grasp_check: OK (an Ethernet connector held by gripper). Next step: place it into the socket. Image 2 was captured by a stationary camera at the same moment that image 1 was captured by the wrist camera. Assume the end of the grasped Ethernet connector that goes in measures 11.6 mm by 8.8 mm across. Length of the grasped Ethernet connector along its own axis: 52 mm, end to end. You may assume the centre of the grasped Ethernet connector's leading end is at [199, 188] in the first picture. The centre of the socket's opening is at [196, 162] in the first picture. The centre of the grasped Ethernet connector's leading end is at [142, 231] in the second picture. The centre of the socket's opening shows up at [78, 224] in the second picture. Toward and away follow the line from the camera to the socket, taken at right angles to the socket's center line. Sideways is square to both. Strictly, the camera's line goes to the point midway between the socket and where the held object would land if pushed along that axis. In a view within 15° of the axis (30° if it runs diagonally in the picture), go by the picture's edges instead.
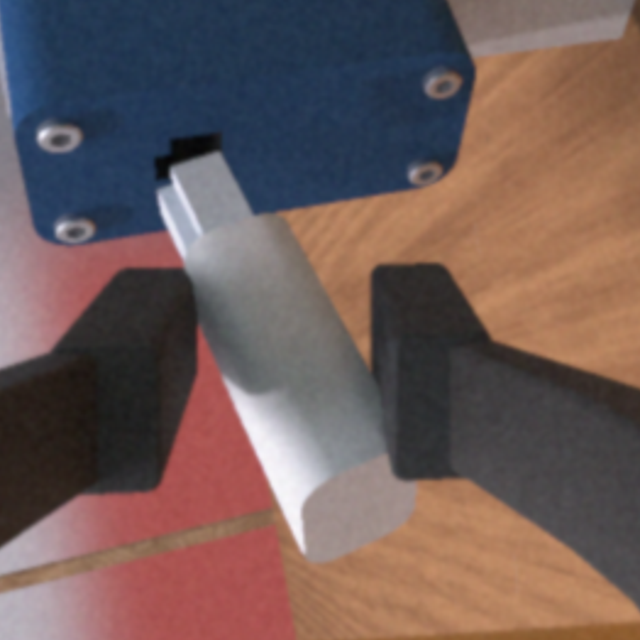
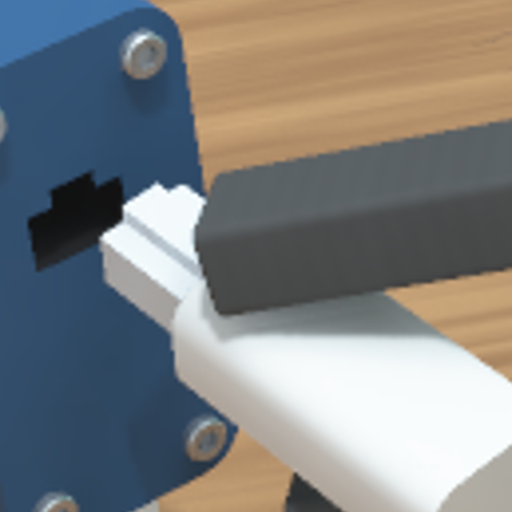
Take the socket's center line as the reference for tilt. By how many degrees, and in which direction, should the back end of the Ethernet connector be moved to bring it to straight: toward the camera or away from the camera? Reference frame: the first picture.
5°, away from the camera
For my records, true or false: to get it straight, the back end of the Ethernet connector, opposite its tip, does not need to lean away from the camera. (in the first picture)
False
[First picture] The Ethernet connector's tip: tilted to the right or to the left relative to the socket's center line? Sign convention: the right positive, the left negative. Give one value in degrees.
-10
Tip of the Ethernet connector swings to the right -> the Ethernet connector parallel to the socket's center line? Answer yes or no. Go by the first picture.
yes
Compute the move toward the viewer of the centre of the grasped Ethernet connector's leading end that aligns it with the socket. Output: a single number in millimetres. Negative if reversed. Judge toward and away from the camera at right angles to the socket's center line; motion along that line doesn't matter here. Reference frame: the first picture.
-3.8
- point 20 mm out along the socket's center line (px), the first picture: [224, 280]
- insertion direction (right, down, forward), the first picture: [-0.32, -0.77, 0.56]
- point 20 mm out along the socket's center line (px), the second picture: [181, 304]
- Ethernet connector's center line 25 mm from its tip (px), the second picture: [303, 353]
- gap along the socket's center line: 7.3 mm
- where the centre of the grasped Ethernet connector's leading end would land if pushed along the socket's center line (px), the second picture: [106, 204]
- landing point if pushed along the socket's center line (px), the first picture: [189, 146]
